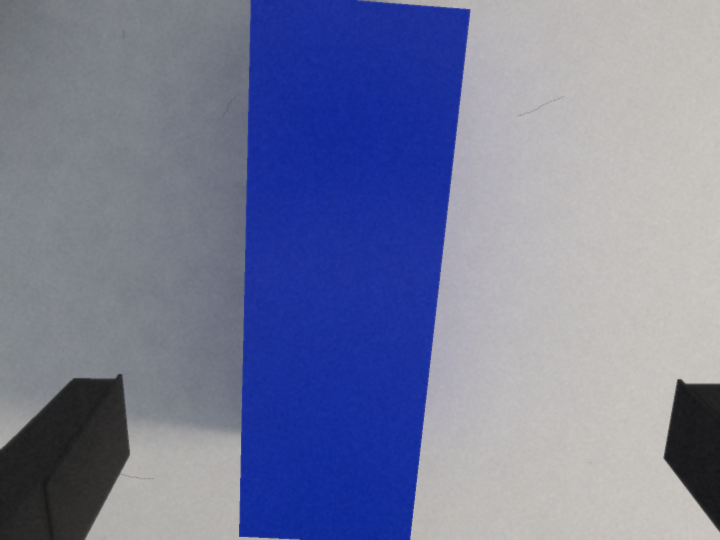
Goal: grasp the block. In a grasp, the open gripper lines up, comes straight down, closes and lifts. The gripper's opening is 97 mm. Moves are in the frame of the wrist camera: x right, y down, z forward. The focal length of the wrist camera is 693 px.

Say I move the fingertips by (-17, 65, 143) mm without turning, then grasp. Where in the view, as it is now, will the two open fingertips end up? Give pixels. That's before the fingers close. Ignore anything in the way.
(208, 507) and (460, 508)

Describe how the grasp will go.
The fingers miss it, and close on air.

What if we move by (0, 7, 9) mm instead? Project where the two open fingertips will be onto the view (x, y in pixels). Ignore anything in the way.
(141, 440) and (649, 444)

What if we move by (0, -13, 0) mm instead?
(126, 340) and (669, 345)

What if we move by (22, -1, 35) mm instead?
(274, 377) and (696, 381)

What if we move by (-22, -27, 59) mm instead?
(117, 264) and (485, 269)

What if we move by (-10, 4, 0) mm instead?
(72, 436) and (616, 440)
